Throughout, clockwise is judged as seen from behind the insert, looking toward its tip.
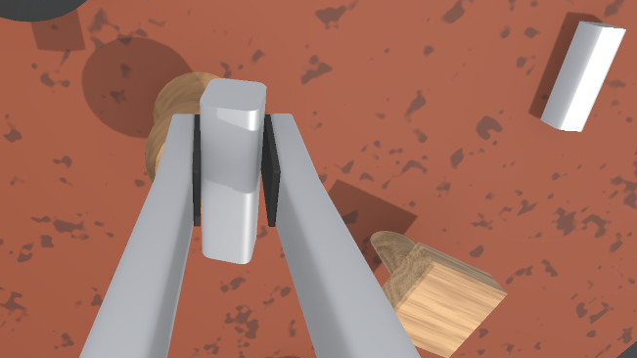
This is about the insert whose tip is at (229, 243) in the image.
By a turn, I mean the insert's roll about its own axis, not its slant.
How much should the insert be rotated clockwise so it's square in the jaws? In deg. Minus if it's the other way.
-14
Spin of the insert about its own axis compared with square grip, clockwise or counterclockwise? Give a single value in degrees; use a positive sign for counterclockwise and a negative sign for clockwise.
-14
